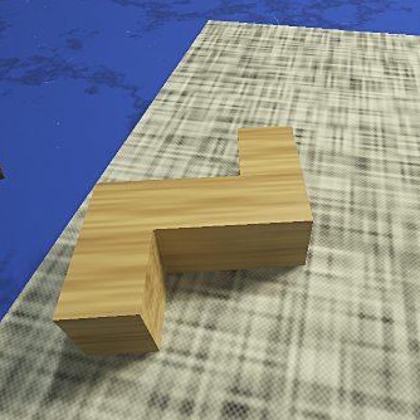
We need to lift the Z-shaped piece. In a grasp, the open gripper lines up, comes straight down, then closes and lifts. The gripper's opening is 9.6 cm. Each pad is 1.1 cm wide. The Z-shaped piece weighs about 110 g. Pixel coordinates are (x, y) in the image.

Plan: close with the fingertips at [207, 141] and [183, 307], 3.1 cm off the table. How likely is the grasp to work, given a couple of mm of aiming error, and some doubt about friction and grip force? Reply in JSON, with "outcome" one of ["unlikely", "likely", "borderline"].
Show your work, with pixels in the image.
Way in: clear.
The fingers overlap it by 0.4 cm from their tips.
Width at the pads: 3.0 cm
Once gripped, the pads press on it head-on.
Weight: about 110 g
Center of mass: [203, 225], 0.1 cm horizontally from the middle of where it's gripped
The pads can hold that.
Answer: {"outcome": "likely"}
